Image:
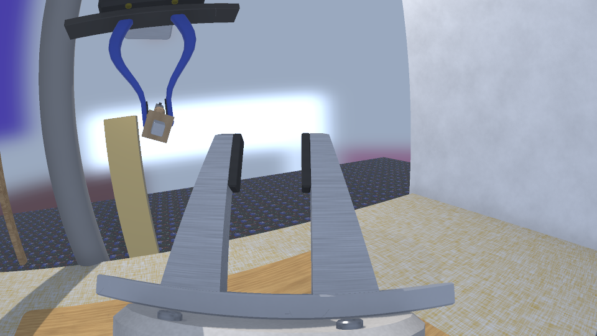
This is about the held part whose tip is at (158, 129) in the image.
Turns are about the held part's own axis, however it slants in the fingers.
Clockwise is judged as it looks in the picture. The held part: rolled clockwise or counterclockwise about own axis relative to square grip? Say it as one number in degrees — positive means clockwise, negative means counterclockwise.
24

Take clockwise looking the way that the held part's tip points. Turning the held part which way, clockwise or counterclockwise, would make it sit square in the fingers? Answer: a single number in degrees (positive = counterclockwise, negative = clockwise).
-24

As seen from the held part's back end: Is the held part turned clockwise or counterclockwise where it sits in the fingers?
Counterclockwise

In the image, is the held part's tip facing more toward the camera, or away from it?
Toward

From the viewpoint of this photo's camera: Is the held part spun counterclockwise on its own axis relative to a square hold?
No
